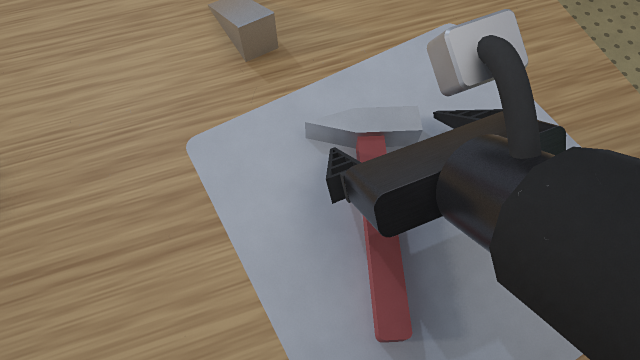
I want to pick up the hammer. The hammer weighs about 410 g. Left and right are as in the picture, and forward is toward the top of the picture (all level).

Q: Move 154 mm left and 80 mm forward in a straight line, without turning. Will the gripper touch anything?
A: Yes
